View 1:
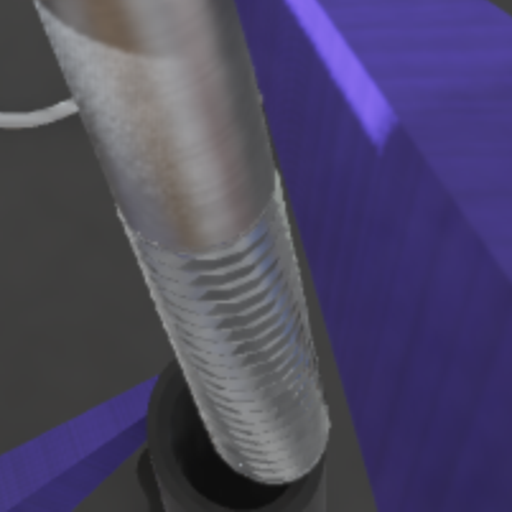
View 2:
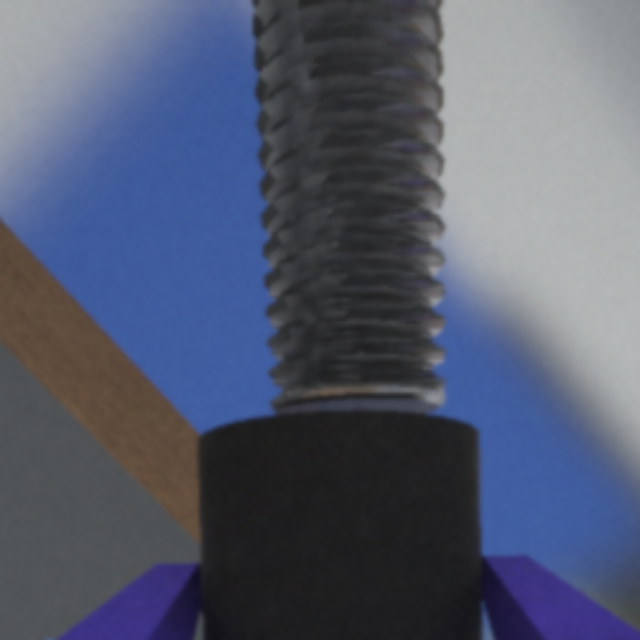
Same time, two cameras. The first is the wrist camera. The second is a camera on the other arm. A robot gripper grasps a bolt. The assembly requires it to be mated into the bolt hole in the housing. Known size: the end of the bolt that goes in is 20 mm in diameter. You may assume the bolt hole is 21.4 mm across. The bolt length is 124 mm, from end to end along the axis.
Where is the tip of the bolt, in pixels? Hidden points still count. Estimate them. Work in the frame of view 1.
[266, 415]

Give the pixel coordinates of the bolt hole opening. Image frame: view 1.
[232, 428]

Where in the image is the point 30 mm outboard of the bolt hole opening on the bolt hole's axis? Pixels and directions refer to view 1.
[217, 330]

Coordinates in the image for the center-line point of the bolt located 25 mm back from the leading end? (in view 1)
[242, 337]

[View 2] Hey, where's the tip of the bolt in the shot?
[357, 410]

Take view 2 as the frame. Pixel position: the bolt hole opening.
[338, 442]

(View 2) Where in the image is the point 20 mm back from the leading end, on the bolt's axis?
[352, 220]

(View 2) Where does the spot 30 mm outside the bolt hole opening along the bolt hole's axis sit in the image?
[331, 149]

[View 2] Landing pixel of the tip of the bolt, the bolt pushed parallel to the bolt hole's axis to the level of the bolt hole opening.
[358, 450]

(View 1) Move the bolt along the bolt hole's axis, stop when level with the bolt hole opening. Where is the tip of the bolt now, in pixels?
[267, 428]

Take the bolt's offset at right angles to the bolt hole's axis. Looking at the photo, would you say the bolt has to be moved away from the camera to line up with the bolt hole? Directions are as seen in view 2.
No

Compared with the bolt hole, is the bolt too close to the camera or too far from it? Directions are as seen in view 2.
Too far

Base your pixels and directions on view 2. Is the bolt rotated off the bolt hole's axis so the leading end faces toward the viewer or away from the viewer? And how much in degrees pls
6° away

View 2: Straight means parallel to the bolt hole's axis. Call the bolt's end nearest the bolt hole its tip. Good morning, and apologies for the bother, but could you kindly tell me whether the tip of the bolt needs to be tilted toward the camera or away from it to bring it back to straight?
Toward

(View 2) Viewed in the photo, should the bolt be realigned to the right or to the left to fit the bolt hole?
Left

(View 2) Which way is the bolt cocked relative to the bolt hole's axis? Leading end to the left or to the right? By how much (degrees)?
0°

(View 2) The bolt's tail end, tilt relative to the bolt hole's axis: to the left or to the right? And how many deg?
0°
